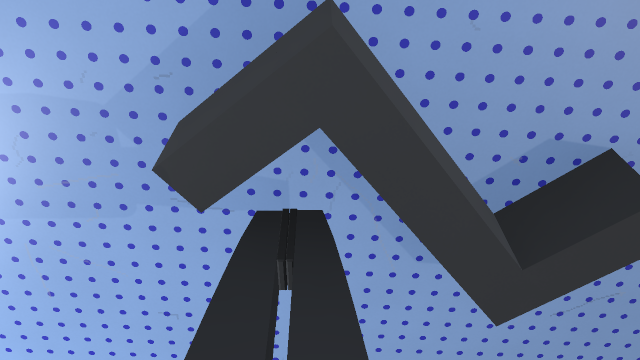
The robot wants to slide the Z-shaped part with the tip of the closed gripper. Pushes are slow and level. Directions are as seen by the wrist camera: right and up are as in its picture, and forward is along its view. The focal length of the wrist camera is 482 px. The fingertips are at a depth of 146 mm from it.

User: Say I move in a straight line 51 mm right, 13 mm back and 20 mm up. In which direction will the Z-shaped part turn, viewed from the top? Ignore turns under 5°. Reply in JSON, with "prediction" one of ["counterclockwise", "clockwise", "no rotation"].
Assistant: {"prediction": "no rotation"}
